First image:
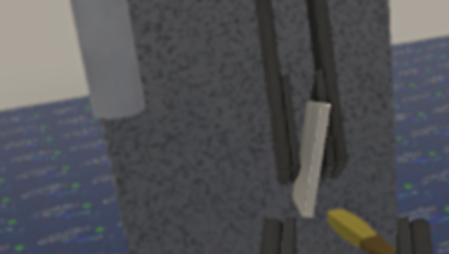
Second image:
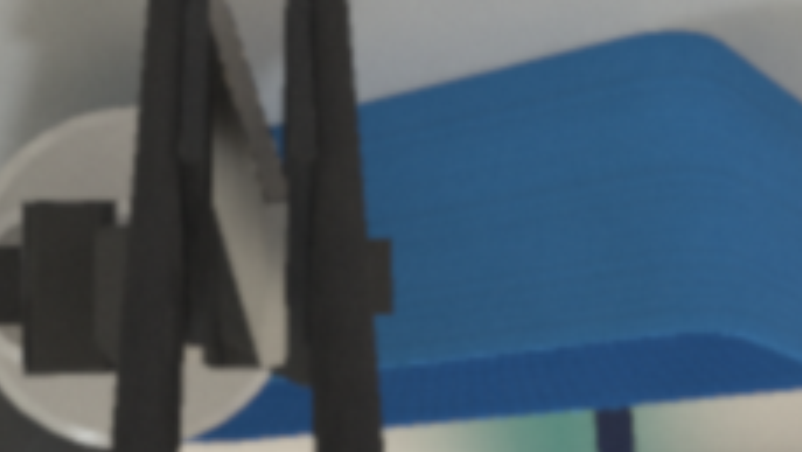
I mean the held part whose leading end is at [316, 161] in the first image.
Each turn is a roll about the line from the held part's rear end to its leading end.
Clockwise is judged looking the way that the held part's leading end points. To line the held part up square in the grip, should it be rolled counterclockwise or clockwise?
clockwise
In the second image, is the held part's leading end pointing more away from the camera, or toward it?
away
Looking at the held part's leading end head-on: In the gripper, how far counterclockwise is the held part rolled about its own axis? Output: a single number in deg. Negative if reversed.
-15
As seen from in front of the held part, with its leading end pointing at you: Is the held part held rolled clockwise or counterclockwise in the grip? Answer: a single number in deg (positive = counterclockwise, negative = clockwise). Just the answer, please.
-15
